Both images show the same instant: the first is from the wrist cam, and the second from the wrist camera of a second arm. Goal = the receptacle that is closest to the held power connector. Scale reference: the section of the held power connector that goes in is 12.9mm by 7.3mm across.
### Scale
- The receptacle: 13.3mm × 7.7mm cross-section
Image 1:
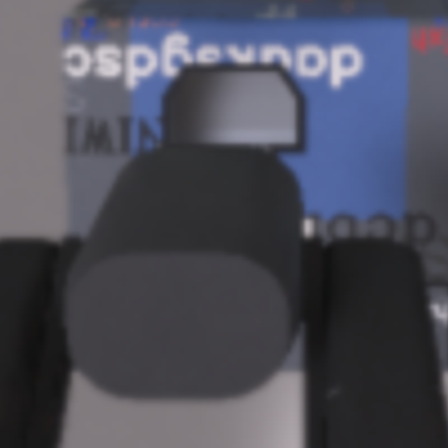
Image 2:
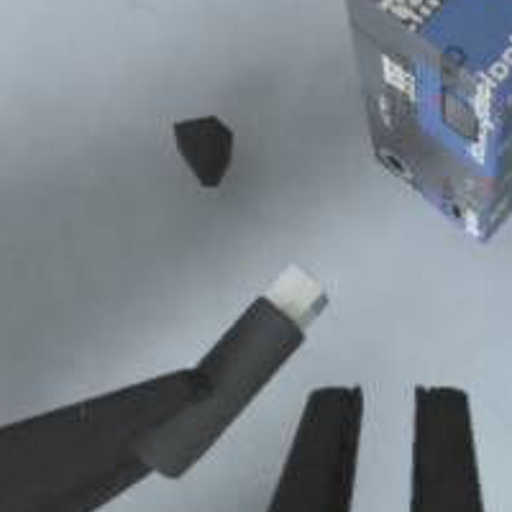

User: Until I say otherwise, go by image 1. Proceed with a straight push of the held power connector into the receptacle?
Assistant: Yes. It's lined up and straight, so guide it straight in.
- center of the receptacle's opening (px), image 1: [233, 108]
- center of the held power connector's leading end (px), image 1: [212, 188]
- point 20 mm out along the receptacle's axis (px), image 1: [225, 140]
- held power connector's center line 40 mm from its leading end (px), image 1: [182, 310]
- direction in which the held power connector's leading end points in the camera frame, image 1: [0.00, -0.17, 0.99]
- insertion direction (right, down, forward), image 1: [0.00, -0.17, 0.99]
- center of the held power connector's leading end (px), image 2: [313, 283]
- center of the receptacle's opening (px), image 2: [460, 117]
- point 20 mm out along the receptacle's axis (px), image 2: [395, 190]
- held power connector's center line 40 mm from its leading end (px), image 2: [169, 445]
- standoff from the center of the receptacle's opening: 44.2 mm
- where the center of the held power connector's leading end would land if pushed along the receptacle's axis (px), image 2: [460, 118]
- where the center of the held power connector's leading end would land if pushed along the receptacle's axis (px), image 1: [233, 107]
